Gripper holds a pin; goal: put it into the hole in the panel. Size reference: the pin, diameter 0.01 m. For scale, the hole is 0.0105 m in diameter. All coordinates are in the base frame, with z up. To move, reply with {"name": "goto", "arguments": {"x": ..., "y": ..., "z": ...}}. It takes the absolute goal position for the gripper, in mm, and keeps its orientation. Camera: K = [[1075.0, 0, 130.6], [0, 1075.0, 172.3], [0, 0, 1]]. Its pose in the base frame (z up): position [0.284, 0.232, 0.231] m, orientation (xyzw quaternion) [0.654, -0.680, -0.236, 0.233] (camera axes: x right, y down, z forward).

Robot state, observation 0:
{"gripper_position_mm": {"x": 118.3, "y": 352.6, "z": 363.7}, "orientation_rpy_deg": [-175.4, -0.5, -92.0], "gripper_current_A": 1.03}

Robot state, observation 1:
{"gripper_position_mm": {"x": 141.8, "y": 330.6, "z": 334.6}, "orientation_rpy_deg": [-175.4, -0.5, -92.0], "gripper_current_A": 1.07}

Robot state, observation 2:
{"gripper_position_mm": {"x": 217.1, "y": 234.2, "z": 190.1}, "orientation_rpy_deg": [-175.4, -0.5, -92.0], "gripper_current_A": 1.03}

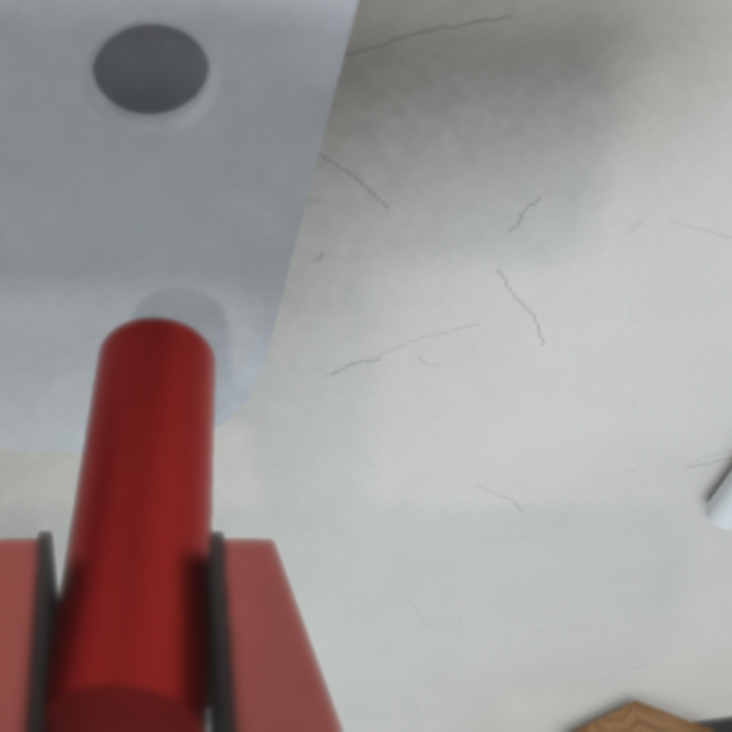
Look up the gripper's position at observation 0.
{"x": 118.3, "y": 352.6, "z": 363.7}
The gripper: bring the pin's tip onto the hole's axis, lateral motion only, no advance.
{"name": "goto", "arguments": {"x": 233.9, "y": 233.8, "z": 190.1}}
